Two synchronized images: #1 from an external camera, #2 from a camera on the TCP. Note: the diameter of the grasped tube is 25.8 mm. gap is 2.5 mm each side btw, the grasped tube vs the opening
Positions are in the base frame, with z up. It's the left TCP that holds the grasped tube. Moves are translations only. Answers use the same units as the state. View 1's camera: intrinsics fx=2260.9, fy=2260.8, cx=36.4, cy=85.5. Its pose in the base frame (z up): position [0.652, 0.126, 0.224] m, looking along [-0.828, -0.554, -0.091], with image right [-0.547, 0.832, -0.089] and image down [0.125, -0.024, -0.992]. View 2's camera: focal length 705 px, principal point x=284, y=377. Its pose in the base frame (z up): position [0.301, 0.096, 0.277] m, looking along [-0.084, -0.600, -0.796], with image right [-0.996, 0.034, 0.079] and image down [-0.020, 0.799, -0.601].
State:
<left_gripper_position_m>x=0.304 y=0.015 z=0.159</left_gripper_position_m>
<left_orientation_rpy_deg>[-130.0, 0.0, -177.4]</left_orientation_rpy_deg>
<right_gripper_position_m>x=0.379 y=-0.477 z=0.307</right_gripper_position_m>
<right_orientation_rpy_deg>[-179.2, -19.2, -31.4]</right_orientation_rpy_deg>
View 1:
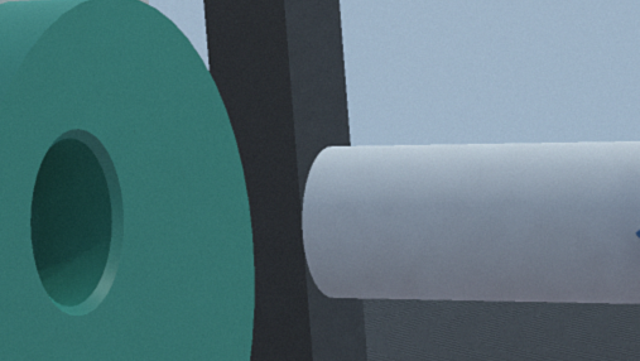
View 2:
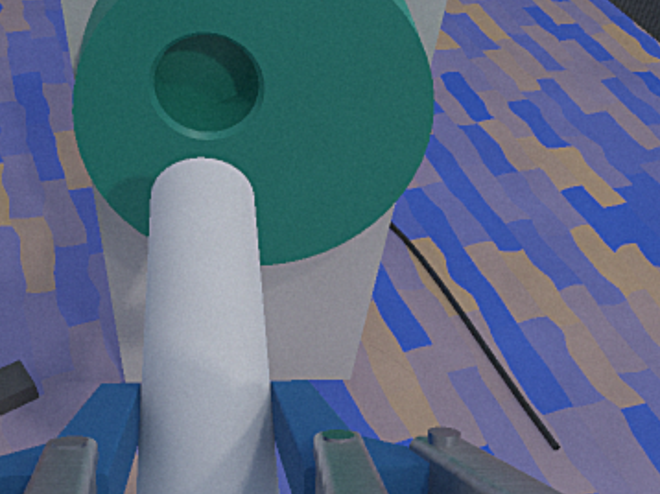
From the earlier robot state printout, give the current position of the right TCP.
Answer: x=0.379 y=-0.477 z=0.307

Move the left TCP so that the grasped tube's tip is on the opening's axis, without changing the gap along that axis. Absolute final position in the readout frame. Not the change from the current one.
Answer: x=0.302 y=0.015 z=0.159
